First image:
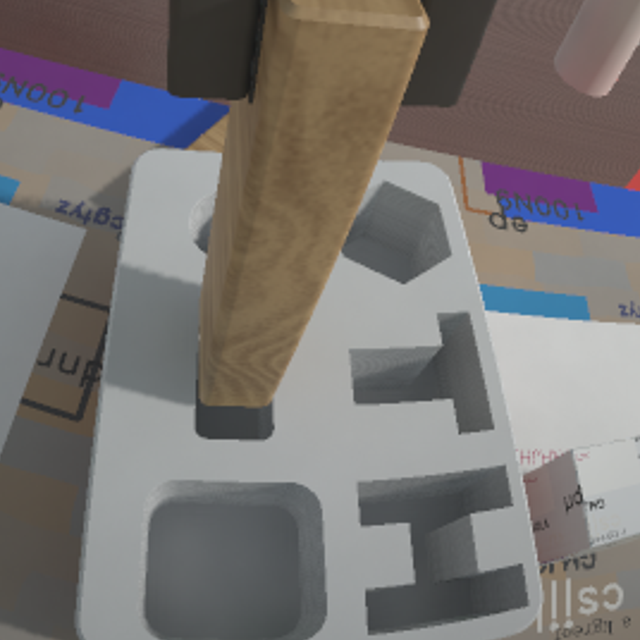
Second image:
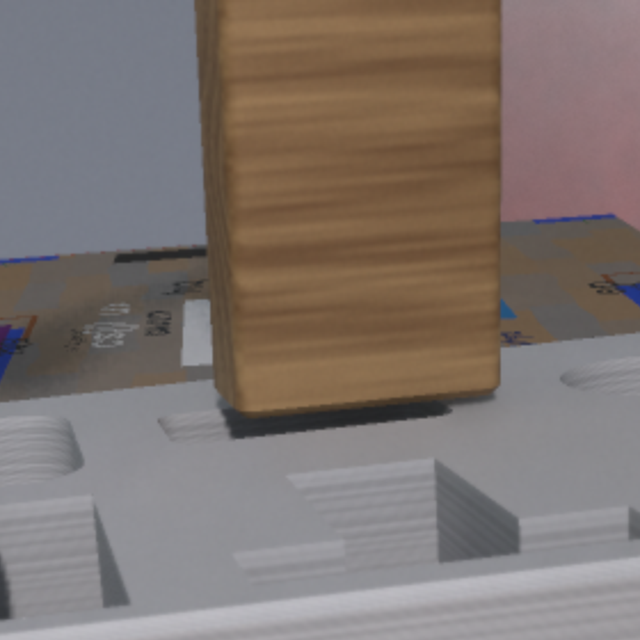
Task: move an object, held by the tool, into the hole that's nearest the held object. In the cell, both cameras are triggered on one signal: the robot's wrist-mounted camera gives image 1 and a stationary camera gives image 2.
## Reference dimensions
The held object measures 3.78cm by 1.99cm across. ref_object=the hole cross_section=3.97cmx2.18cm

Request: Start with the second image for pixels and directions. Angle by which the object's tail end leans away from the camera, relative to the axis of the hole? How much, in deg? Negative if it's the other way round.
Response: -2
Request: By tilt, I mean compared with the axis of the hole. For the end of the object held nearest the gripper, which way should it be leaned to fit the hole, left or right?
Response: left
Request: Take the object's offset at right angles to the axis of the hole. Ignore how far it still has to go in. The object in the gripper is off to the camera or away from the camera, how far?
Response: Away from the camera, 2.3 mm.
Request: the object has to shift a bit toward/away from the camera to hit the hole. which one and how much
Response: toward, 2.3 mm
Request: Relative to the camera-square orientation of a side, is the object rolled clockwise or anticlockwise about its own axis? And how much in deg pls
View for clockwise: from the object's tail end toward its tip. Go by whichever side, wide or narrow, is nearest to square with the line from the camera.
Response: Anticlockwise, 16°
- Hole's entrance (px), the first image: (234, 376)
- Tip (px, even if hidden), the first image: (233, 348)
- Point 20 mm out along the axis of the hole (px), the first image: (241, 349)
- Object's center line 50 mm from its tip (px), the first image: (259, 257)
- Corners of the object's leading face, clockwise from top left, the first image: (203, 296), (260, 298), (266, 404), (203, 403)
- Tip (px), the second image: (353, 393)
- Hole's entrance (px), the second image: (301, 415)
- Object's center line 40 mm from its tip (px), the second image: (347, 104)
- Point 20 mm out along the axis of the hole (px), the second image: (292, 274)
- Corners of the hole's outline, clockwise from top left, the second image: (154, 416), (415, 387), (459, 414), (174, 446)
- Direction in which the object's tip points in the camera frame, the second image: [0.07, 0.95, 0.31]
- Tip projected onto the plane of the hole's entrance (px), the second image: (354, 408)
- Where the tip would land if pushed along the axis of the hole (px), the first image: (233, 351)
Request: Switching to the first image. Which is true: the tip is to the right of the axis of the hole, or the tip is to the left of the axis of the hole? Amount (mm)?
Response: Left, 2.0 mm
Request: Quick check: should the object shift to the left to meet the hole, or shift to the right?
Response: It should shift to the right.
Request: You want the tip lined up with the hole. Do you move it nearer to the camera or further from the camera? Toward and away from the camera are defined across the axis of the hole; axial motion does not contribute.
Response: Nearer
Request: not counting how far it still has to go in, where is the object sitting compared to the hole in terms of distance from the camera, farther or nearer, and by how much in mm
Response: farther, 7.7 mm
